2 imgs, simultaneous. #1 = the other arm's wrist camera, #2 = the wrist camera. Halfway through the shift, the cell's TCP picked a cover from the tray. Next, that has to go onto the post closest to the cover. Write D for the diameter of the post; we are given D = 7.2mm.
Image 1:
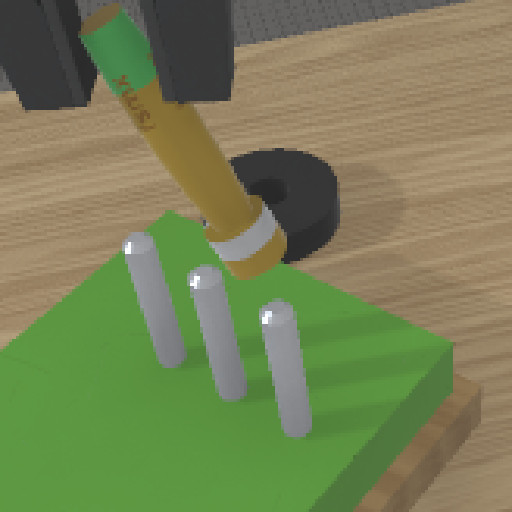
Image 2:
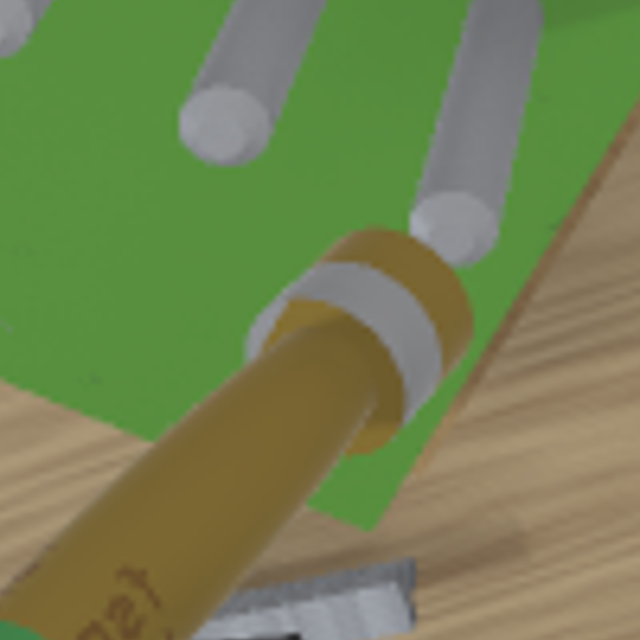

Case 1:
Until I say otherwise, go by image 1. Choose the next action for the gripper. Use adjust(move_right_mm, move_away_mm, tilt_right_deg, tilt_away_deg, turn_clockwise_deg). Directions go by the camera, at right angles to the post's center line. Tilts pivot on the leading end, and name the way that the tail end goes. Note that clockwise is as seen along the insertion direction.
adjust(1.4, -2.8, 20, -7, 0)
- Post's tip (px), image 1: (275, 306)
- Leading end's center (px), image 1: (259, 256)
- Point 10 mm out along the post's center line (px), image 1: (269, 271)
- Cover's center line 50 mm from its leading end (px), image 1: (113, 40)
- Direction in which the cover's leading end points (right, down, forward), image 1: [0.43, 0.62, 0.66]
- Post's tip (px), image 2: (450, 241)
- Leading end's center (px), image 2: (398, 302)
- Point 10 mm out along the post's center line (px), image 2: (432, 313)
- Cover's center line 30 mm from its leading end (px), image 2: (155, 555)
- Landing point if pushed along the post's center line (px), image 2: (421, 216)
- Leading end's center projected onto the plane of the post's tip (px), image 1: (267, 298)
